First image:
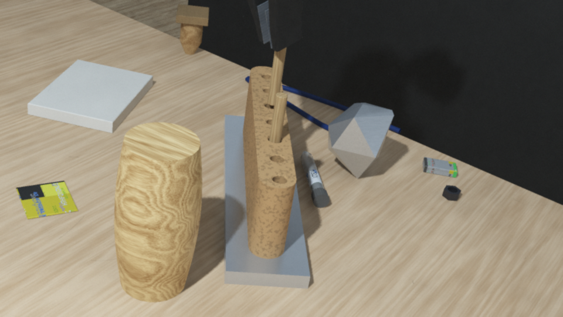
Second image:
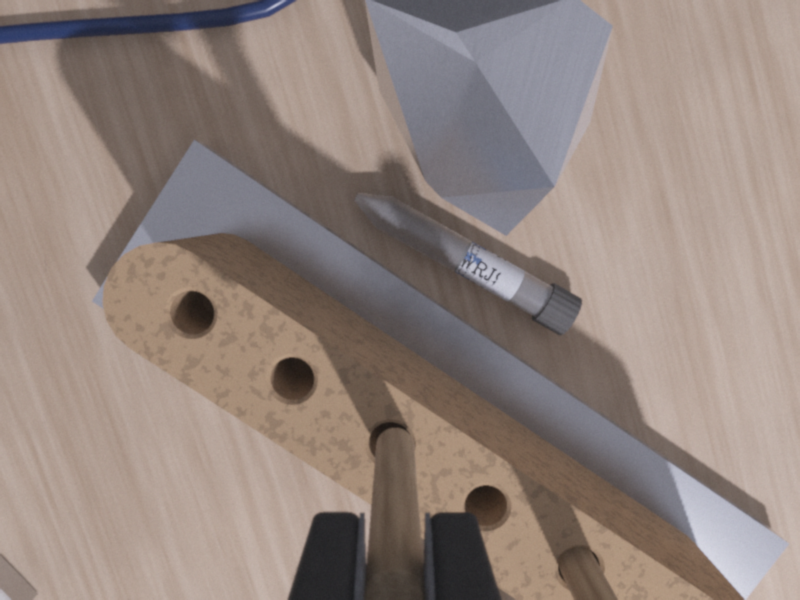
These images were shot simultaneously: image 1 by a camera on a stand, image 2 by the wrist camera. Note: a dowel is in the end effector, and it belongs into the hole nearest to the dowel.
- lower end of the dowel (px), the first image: (272, 103)
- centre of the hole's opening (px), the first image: (271, 105)
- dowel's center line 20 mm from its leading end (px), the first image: (276, 79)
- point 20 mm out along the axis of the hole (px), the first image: (274, 81)
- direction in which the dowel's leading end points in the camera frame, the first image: [-0.14, 0.85, 0.51]
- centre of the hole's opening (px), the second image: (390, 444)
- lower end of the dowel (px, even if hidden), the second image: (395, 445)
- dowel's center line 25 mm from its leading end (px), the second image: (395, 490)
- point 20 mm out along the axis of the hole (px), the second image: (389, 478)
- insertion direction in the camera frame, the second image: [-0.01, -0.13, 0.99]
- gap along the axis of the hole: 2.1 mm
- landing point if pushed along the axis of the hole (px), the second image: (395, 442)
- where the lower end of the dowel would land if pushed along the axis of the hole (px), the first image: (272, 105)
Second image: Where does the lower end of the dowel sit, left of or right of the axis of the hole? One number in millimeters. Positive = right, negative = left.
1.1
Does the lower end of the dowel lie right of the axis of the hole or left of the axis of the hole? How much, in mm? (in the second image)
right, 1.1 mm
